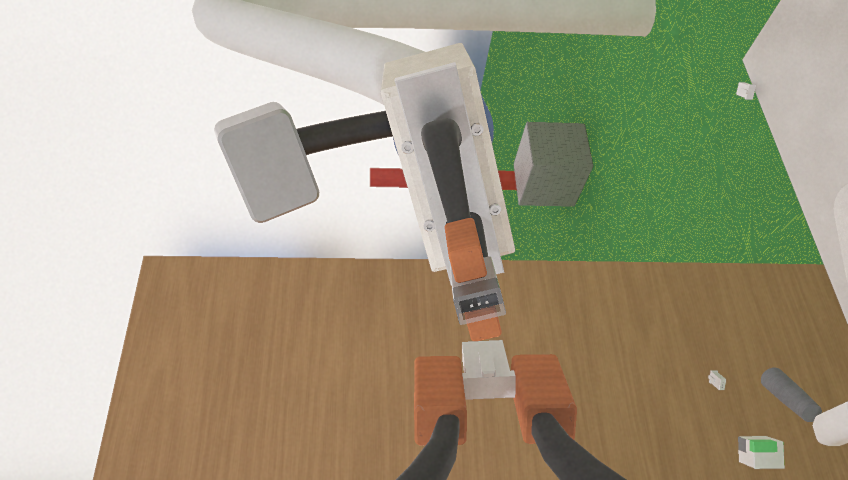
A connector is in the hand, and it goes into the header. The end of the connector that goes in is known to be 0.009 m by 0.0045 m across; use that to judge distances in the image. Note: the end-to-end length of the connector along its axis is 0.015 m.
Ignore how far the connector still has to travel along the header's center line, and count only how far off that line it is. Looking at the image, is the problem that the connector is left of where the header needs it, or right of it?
It's left of it.
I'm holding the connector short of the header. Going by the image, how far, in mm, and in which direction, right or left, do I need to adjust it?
1.2 mm, right
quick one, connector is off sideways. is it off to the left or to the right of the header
to the left
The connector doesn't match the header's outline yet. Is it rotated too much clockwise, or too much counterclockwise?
It's rotated too much clockwise.
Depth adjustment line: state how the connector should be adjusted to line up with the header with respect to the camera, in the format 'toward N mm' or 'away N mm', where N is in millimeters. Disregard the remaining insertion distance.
toward 1.0 mm
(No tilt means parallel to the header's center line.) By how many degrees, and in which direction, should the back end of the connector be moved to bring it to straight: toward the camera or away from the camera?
3°, toward the camera
